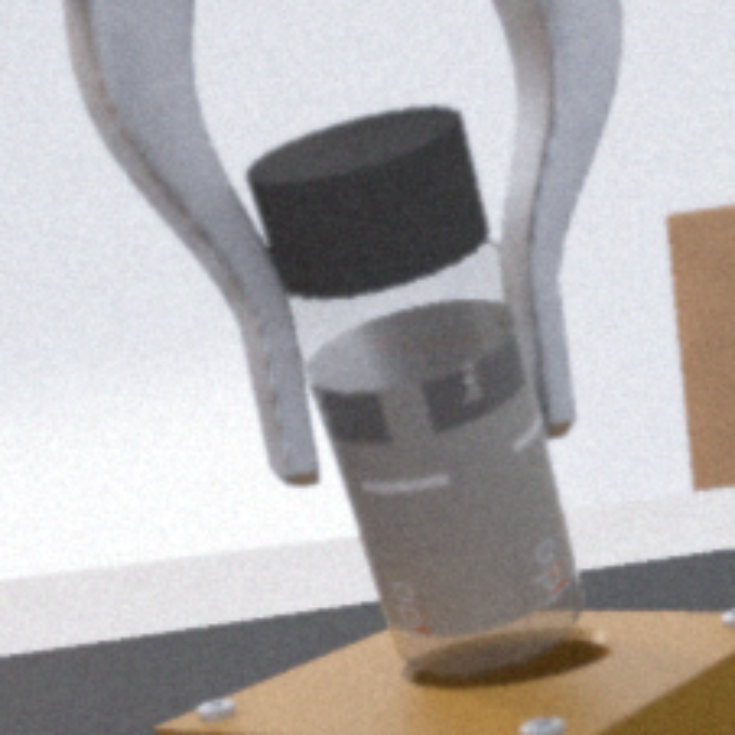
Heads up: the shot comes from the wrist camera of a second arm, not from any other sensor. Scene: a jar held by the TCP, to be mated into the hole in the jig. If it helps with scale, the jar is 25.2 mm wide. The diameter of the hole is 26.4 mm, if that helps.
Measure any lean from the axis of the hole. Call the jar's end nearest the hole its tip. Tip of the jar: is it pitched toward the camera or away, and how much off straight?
Away, 16°

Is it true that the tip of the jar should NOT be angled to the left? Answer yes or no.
no

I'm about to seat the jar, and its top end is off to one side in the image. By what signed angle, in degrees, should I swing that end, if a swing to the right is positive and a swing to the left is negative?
6°

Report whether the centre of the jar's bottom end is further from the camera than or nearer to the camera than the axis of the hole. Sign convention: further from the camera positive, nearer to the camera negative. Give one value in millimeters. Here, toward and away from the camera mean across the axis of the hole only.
1.1

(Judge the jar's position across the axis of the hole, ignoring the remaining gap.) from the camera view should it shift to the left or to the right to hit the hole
to the right

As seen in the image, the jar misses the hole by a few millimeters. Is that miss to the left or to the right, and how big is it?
To the left, 1.7 mm

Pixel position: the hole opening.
(509,656)

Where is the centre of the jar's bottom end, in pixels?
(492,632)

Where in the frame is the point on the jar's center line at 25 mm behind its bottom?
(441,452)

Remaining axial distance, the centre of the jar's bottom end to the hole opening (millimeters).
3.2 mm

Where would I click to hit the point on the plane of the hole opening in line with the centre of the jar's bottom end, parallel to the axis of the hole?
(496,656)
